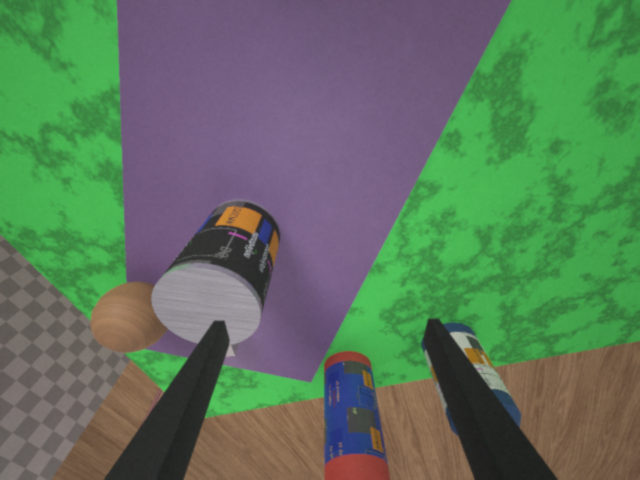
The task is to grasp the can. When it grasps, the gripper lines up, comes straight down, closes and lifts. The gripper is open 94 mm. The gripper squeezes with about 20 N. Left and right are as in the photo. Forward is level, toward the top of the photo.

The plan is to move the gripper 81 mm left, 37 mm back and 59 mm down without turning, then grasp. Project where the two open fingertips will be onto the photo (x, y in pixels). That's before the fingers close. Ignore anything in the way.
(148, 301) and (277, 299)

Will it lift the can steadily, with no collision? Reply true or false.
true
